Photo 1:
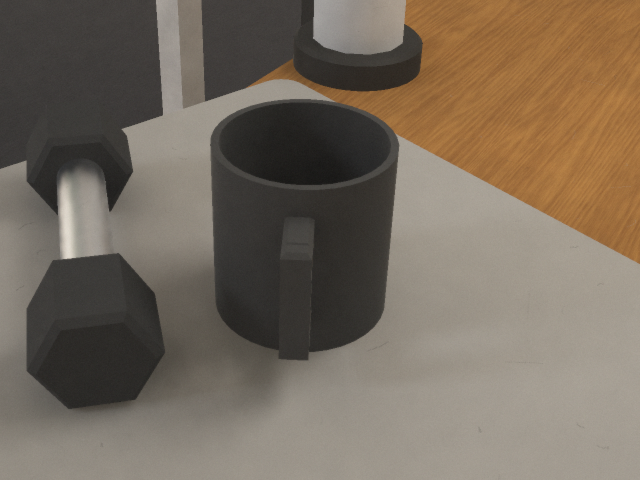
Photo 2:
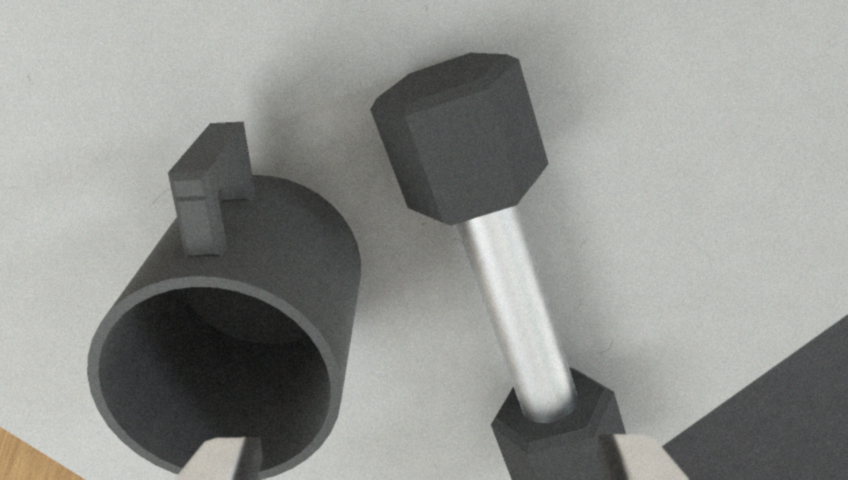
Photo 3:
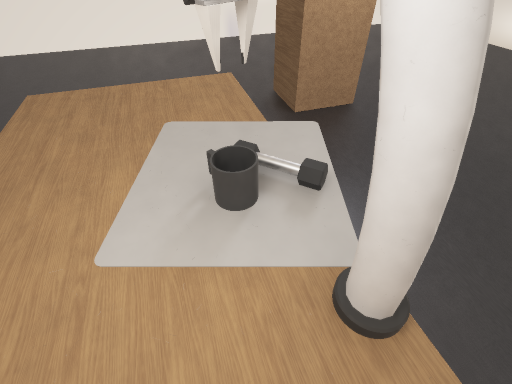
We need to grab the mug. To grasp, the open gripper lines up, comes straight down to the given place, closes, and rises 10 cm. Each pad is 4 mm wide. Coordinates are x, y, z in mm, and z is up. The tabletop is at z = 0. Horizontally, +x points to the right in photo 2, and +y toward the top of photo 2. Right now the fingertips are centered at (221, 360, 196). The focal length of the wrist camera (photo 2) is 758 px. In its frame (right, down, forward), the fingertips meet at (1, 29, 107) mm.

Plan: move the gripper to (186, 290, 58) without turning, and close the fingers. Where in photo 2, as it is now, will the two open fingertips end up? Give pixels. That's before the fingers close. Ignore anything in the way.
(257, 333) and (393, 332)

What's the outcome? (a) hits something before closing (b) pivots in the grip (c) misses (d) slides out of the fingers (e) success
e

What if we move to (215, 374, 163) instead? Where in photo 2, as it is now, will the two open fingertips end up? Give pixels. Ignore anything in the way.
(255, 251) and (530, 248)
